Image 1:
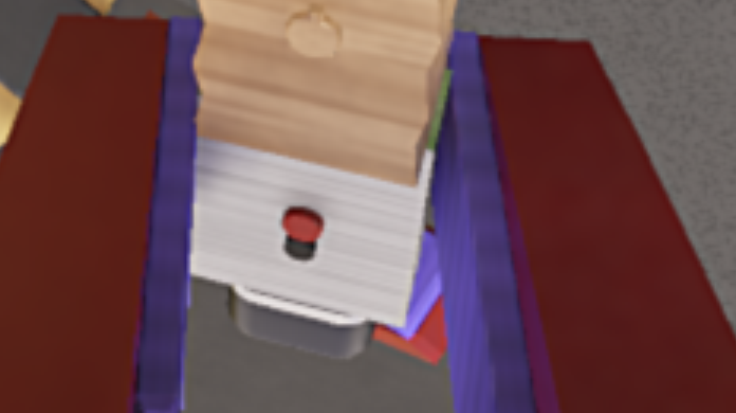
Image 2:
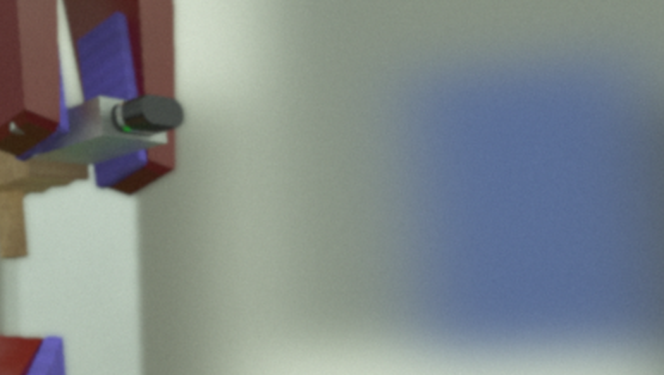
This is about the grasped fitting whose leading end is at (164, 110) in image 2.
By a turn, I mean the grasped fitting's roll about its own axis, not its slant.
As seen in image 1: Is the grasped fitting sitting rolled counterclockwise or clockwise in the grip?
clockwise

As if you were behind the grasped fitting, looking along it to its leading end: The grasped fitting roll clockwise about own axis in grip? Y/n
yes

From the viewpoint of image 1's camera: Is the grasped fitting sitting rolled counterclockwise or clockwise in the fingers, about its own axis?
clockwise

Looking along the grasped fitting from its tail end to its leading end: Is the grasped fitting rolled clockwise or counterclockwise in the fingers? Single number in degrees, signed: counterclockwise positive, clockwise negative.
-13
